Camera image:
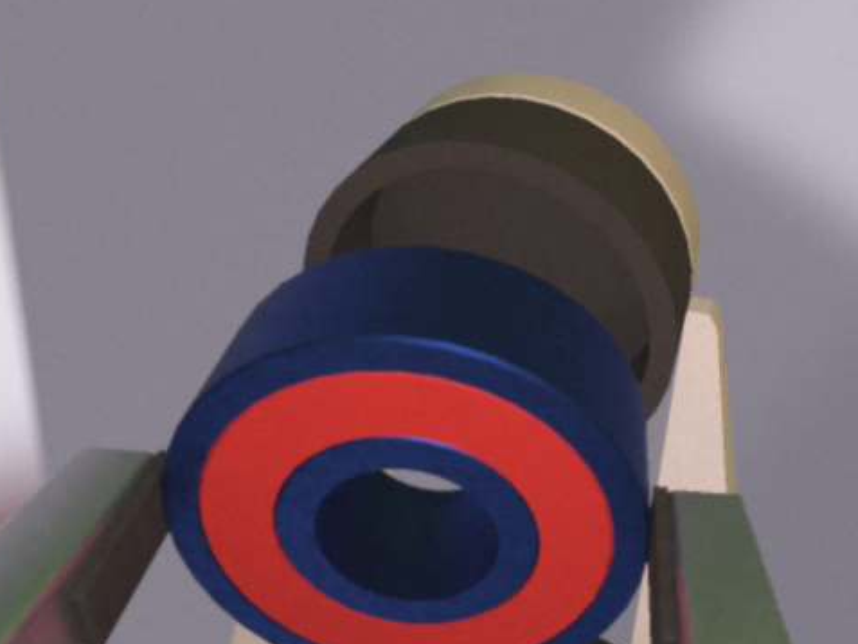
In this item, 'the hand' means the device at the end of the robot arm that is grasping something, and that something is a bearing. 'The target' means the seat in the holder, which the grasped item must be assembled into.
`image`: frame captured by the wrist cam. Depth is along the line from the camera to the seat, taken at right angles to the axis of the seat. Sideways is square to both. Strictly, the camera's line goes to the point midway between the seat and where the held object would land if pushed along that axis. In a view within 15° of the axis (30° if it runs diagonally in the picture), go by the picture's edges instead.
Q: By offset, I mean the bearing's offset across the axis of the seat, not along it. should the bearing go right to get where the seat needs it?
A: no
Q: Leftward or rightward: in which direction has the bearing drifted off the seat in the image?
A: Rightward
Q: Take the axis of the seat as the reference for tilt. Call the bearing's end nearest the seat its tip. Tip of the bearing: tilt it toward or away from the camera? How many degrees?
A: Toward, 5.2°
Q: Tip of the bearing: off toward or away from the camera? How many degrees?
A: Away, 5.2°
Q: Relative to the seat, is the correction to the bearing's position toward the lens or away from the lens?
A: Away from the lens
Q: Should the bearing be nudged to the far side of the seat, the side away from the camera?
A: Yes
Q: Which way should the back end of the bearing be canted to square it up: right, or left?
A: It should be canted left.
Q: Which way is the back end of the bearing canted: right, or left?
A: It's canted right.
